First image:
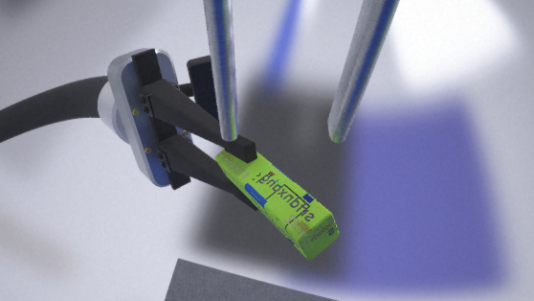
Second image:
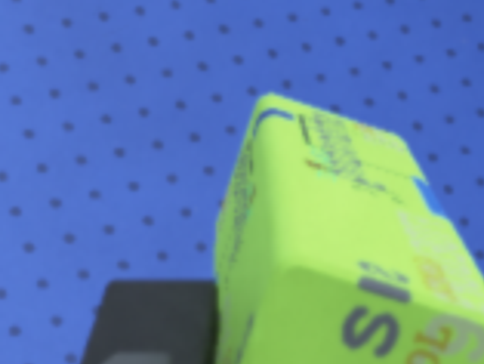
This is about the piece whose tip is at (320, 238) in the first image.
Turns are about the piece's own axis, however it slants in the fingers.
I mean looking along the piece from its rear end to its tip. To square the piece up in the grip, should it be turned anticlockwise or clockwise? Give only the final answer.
anticlockwise
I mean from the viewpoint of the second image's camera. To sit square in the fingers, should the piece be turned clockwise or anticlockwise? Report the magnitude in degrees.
anticlockwise, 19 deg
